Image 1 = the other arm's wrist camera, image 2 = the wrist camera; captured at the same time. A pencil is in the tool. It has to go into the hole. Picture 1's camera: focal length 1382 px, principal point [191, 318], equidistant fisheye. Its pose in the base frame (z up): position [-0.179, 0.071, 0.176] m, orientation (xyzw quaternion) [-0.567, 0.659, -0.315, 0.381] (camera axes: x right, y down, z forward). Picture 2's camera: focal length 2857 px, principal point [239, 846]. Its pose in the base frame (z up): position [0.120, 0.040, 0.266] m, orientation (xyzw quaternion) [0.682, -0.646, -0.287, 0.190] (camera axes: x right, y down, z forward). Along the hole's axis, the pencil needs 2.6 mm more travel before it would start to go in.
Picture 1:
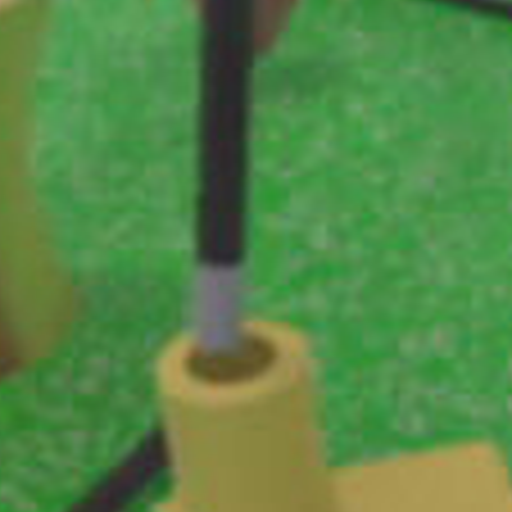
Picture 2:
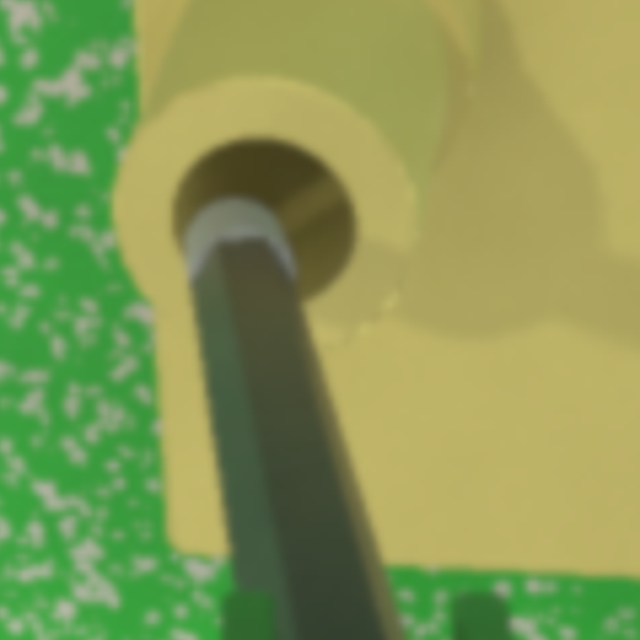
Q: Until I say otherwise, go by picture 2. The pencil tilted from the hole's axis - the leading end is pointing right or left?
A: left
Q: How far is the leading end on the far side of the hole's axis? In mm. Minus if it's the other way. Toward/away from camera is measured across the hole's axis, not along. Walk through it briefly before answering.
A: Picture 2: leading end at [234, 247], hole at [264, 224]
Picture 1: leading end at [216, 349], hole at [231, 358]
Let g be the gap along the axis, d the offset away from picture 2's camera, and s the offset to the right in picture 2
s ≈ -1.7 mm
In picture 2 it looks 2.5 mm out along the axis: 0.47 g + 0.88 d + 0.01 s = 2.5
In picture 1 it looks 1.7 mm out along the axis: 0.84 g - 0.52 d - 0.14 s = 1.7
Solving: g = 2.6 mm, d = 1.5 mm
=> 1.5
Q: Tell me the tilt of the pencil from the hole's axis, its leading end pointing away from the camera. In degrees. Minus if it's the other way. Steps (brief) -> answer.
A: Leading end at [234, 247]
50 mm back along its center line: [268, 397]
If it were straight, that would be at [126, 591]
The difference has a component of 202.9 px closer to the camera
At about 12.53 px/mm, that's 202.9 / 12.53 = 16.2 mm
Its rear end leans asin(16.2 / 50) = 19° that way, so its leading end points farther from the camera
=> 19
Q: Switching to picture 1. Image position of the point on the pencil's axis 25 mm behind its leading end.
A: [222, 196]
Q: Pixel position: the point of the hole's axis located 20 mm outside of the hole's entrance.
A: [214, 250]
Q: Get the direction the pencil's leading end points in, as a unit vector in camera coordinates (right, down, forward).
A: [-0.03, 0.97, 0.24]
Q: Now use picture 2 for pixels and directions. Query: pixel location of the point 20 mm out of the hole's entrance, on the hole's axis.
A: [227, 345]
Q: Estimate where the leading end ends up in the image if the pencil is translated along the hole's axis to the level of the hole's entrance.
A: [239, 233]
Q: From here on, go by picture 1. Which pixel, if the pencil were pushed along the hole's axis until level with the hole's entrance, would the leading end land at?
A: [219, 363]
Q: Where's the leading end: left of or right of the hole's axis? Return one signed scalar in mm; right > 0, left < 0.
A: -2.1
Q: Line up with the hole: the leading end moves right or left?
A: right
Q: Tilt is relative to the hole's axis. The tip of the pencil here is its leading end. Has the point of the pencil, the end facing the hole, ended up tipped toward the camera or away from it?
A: Toward the camera
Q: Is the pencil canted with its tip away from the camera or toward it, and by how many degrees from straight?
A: Tip toward the camera, 17°
